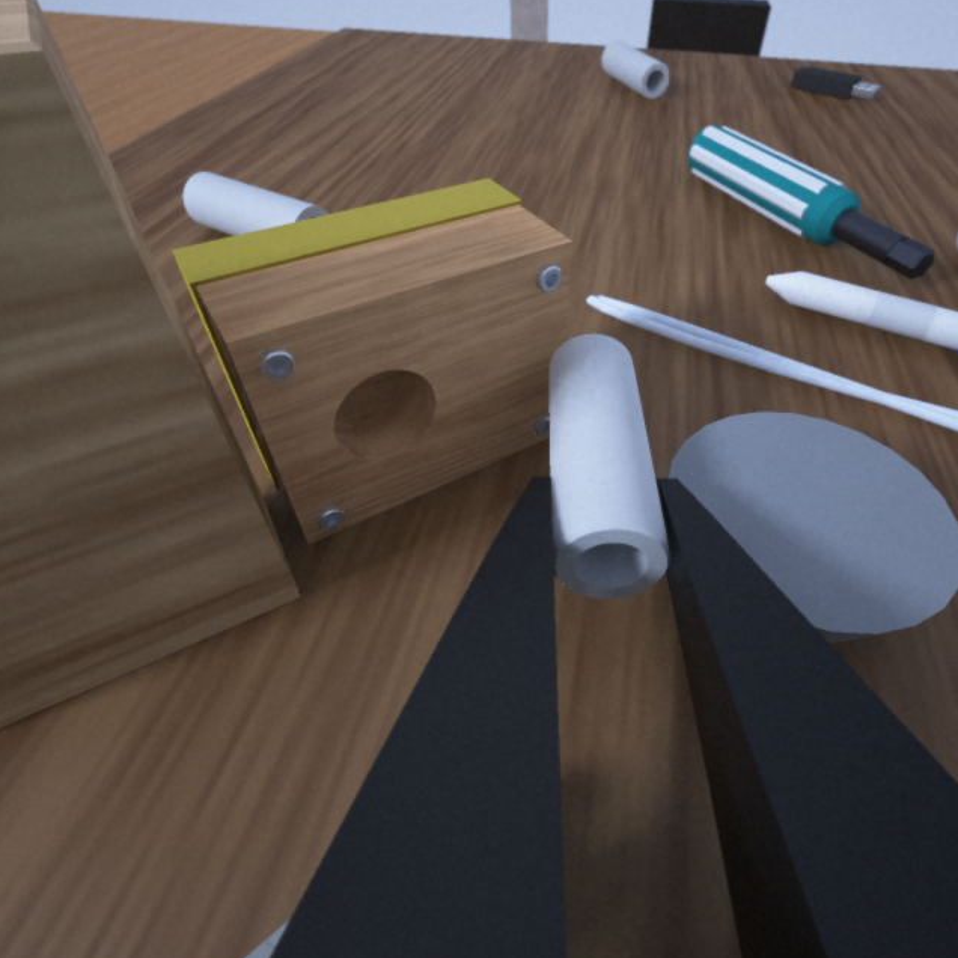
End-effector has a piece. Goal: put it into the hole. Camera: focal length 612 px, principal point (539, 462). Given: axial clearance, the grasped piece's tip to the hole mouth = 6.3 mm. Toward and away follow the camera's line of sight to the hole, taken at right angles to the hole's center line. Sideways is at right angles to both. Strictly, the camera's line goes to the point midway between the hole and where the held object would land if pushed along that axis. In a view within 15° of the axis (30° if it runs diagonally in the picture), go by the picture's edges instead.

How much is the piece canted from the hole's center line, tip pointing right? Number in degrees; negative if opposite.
27
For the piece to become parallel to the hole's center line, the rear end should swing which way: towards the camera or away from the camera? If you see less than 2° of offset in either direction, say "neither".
away
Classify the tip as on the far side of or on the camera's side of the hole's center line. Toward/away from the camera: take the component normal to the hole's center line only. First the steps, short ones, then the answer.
Tip at (590, 370), hole at (387, 416)
Gap along the axis ≈ 6.3 mm
Pushed straight in, it lands at (573, 355)
Its miss has a component of 84.4 px away from the camera
Scale that way ≈ 3.49 px/mm
Offset = 84.4 / 3.49 = 24.2 mm
Answer: far side
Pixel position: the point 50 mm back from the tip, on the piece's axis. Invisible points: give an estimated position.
(610, 561)
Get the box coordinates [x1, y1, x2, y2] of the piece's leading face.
[549, 334, 633, 404]
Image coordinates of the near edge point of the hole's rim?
(351, 389)
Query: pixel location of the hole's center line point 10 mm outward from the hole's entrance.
(410, 448)
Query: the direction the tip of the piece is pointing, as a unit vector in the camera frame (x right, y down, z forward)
[0.00, -0.68, 0.73]
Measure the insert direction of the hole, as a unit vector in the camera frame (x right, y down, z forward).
[-0.55, -0.60, 0.57]
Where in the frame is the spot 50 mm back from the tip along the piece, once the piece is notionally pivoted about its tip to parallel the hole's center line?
(776, 530)
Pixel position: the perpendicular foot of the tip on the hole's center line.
(401, 436)
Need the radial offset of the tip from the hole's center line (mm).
42.6 mm
